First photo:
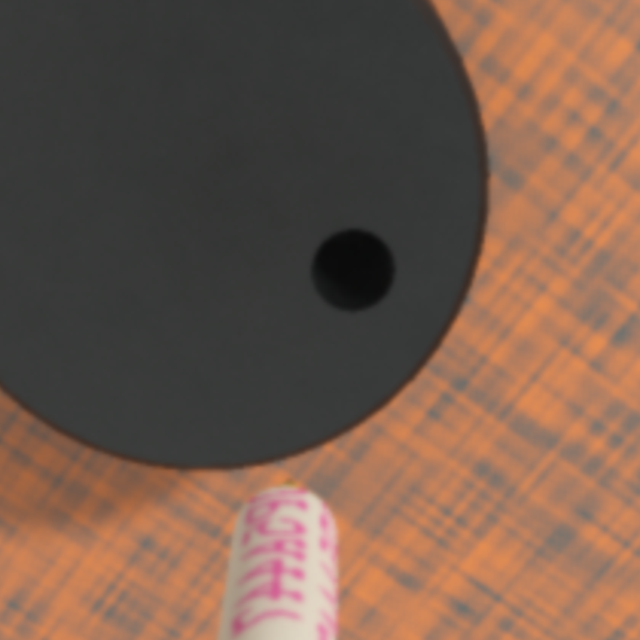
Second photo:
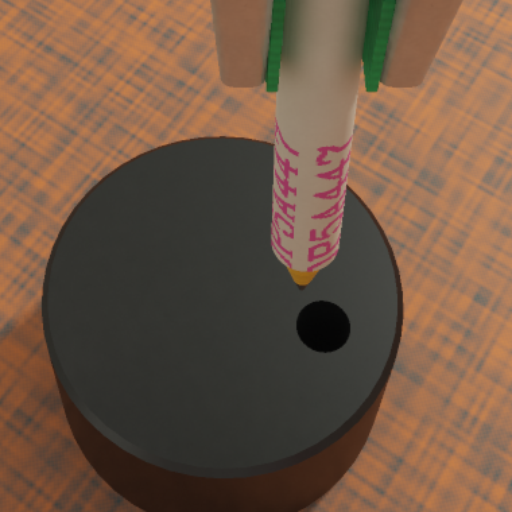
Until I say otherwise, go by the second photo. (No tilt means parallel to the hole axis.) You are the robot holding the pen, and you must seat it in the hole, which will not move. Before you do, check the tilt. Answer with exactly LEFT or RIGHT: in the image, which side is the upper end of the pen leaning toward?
LEFT
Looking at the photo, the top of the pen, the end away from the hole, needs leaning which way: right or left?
right
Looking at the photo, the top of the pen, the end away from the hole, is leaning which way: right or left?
left
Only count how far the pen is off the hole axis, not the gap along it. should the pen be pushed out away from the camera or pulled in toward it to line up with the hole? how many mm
pushed out away from the camera, 13.0 mm
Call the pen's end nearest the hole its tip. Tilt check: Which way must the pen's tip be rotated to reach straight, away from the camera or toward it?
The tip must be rotated 2.1° away from the camera.
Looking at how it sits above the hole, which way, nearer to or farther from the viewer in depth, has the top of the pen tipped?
Away from the viewer
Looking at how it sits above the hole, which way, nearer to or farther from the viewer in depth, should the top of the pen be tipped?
Toward the viewer
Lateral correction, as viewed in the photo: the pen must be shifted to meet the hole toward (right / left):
Right
